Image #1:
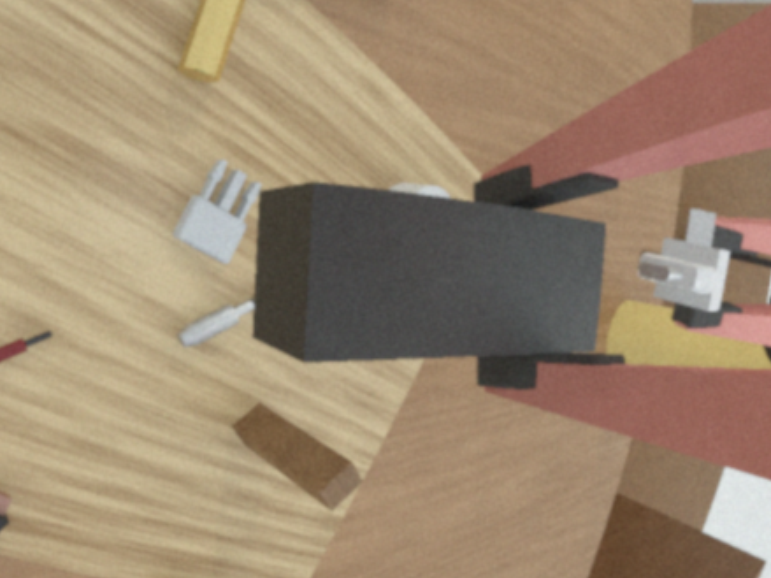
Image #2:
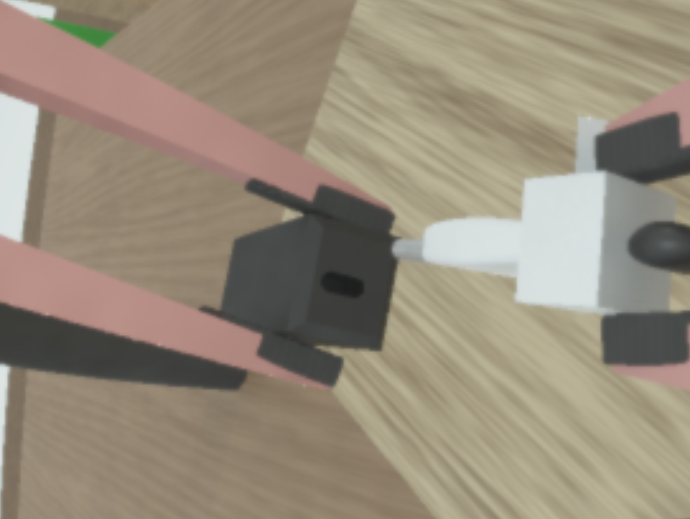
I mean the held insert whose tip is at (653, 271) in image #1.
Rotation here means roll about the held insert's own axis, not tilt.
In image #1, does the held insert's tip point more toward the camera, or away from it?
toward
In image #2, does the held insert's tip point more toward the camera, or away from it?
away
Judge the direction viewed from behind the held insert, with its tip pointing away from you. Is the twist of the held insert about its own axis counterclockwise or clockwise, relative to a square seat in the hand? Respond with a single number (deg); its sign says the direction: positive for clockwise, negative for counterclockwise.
5
